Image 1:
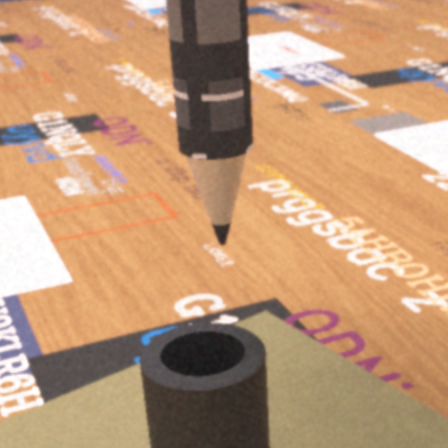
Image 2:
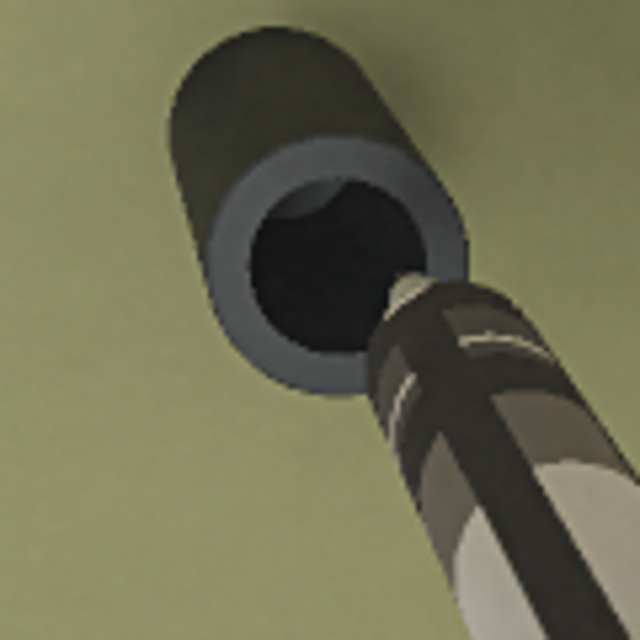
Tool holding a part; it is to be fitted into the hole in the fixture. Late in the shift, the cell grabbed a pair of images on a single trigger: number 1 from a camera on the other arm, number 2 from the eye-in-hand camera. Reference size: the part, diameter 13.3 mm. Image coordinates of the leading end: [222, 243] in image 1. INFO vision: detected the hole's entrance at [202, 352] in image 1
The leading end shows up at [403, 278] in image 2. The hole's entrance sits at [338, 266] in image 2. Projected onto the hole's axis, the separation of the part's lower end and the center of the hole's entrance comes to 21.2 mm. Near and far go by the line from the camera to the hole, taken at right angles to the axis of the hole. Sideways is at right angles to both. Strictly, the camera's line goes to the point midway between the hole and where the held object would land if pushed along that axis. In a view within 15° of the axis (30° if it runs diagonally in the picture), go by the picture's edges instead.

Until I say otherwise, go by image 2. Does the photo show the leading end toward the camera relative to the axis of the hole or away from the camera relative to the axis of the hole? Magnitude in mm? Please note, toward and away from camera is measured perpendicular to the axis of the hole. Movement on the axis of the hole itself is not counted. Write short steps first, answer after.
Image 2: leading end at [403, 278], hole at [338, 266]
Image 1: leading end at [222, 243], hole at [202, 352]
Let g be the gap along the axis, d the offset away from image 2's camera, and s the offset to the right in image 2
s ≈ 4.6 mm
In image 2 it looks 3.0 mm out along the axis: 0.36 g + 0.93 d - 0.03 s = 3.0
In image 1 it looks 20.1 mm out along the axis: 0.85 g - 0.52 d - 0.09 s = 20.1
Solving: g = 21.2 mm, d = -4.8 mm
Answer: Toward, 4.8 mm
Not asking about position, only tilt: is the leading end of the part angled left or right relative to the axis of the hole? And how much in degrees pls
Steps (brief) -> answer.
Leading end at [403, 278]
50 mm back along its center line: [577, 591]
If it were straight, that would be at [577, 591]
The difference has a component of 0.0 px right
At about 17.4 px/mm, that's 0.0 / 17.4 = 0.0 mm
Its back end leans asin(0.0 / 50) = 0° that way
Answer: 0°
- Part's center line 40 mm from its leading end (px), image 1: [208, 23]
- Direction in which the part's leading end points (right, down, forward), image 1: [0.02, 0.87, 0.50]
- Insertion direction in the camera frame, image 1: [0.02, 0.87, 0.50]
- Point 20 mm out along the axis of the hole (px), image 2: [378, 351]
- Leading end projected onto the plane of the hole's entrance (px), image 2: [358, 196]
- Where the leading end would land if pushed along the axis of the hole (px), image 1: [228, 339]
